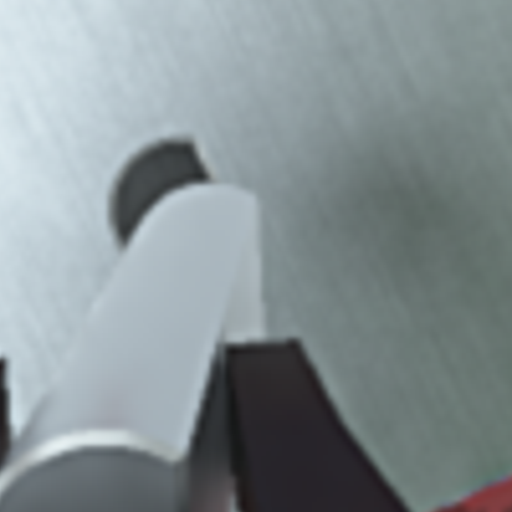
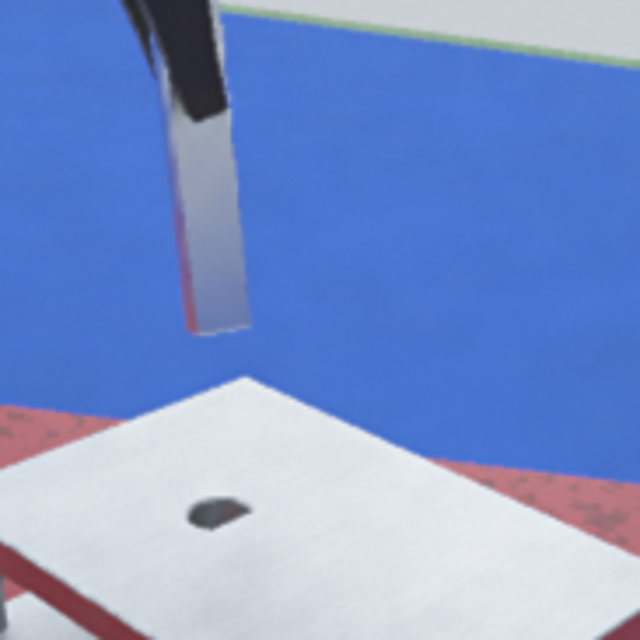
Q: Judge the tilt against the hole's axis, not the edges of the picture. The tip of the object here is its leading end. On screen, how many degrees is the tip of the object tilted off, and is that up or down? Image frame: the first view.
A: 2.8°, up
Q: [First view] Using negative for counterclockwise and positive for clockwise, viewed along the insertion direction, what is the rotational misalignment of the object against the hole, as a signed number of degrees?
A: +21.9°
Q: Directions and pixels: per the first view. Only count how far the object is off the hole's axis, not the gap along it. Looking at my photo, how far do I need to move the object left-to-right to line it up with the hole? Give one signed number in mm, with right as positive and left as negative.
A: -1 mm
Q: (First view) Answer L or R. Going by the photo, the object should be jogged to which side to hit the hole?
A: L
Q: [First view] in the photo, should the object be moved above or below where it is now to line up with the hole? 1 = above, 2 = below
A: 2
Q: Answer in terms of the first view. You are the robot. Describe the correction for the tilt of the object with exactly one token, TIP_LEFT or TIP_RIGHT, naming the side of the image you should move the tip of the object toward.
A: TIP_LEFT
